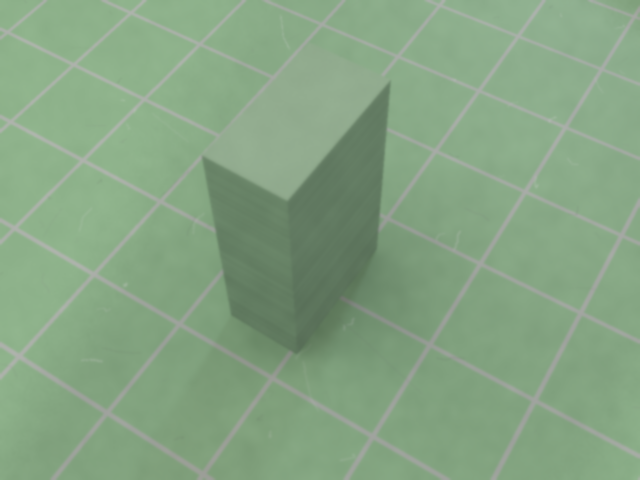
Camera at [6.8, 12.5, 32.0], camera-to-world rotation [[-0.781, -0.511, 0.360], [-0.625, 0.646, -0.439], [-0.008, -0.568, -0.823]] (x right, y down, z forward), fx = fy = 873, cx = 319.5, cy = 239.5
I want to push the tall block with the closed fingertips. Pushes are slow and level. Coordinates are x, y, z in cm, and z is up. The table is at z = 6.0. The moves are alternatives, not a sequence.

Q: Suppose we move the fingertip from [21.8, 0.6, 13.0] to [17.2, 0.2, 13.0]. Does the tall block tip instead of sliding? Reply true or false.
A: true

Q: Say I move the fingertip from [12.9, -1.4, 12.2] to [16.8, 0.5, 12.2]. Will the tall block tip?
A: Yes.
